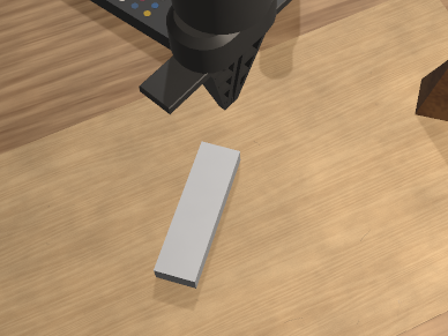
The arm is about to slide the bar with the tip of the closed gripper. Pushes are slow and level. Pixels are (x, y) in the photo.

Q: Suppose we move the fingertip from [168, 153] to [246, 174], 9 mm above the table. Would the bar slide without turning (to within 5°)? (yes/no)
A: no
